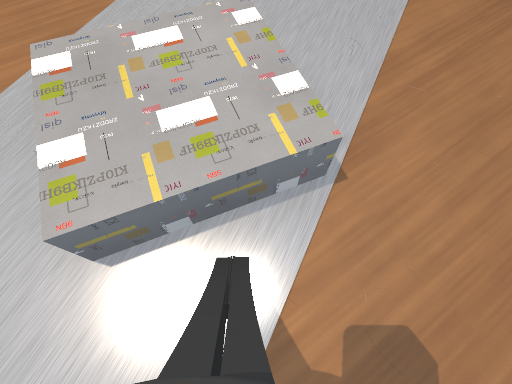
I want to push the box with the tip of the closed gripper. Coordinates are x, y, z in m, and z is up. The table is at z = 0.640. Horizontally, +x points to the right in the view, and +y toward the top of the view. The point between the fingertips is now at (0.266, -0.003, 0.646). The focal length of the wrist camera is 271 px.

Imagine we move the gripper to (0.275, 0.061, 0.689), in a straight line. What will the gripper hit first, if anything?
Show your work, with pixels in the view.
Path of the gripper's tip: (233, 263) to (251, 99)
Height above the table: 0.006 m to 0.049 m
After 0.034 m, a finger hits the box at (223, 186).
Answer: The box

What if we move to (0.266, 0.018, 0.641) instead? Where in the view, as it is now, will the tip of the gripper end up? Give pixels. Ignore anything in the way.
(235, 225)

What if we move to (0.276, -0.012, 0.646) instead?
(254, 281)
